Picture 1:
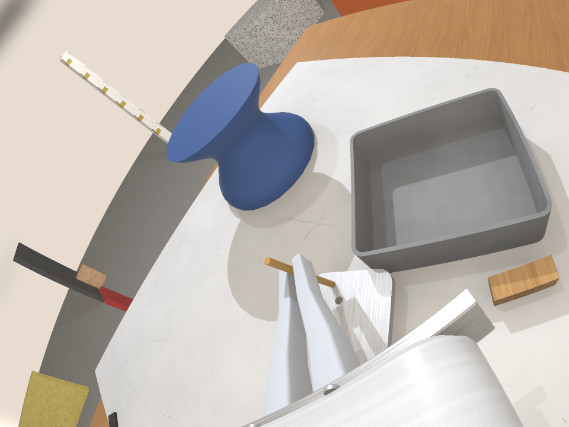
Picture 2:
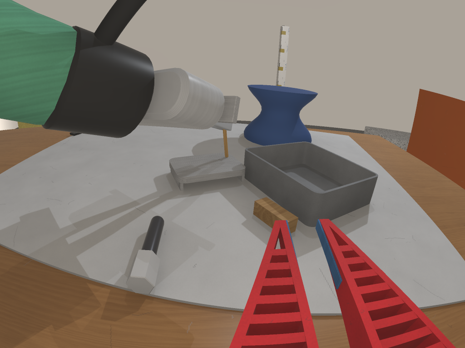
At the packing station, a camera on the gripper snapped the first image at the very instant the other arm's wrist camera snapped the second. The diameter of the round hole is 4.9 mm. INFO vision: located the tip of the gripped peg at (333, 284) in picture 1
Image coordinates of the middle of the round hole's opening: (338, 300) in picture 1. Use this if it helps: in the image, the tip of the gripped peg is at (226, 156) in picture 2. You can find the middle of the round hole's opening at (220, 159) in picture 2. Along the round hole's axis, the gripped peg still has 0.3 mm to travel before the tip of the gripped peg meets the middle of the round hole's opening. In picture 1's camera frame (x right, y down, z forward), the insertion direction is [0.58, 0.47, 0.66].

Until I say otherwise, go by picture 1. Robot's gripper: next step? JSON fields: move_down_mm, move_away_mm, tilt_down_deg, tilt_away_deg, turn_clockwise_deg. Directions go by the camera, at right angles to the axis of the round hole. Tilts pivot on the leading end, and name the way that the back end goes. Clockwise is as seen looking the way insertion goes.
{"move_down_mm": 6.5, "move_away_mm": -9.2, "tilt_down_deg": -7, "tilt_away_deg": 1, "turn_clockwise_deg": 0}
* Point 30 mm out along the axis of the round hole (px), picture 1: (313, 286)
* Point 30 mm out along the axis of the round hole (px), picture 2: (221, 133)
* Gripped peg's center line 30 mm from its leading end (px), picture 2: (224, 131)
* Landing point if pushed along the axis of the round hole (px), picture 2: (226, 157)
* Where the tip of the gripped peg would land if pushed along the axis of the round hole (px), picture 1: (333, 284)
